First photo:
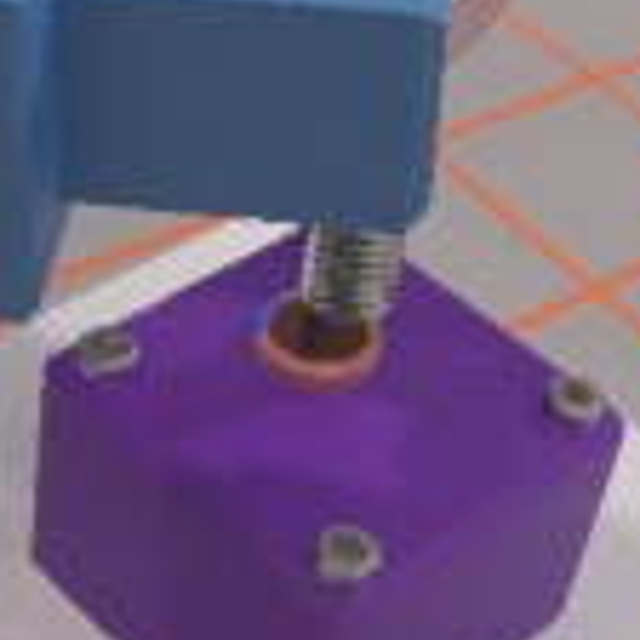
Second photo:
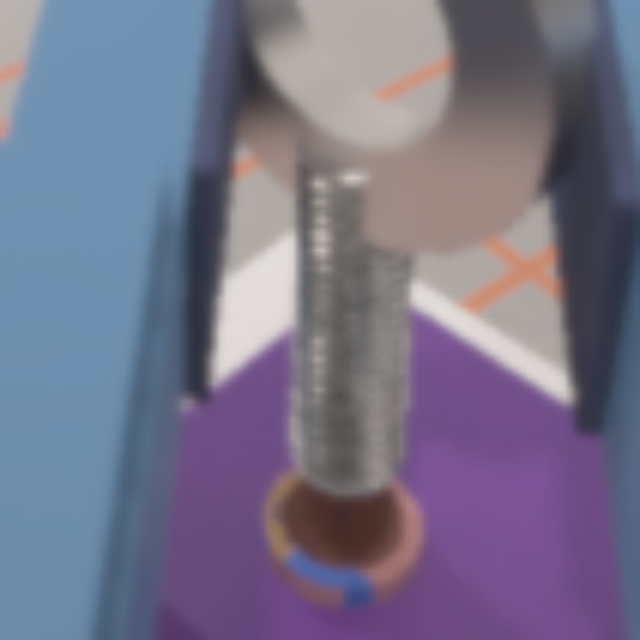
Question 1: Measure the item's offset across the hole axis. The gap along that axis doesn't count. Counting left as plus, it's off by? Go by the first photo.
-2 mm

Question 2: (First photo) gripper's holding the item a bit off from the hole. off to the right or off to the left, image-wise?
to the right
